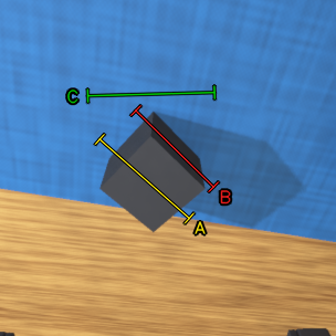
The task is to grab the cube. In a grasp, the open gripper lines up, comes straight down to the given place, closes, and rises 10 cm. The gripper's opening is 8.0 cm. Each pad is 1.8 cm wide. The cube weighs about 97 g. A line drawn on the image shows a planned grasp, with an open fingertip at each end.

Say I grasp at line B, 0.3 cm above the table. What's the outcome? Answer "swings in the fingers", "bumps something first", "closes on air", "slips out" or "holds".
holds
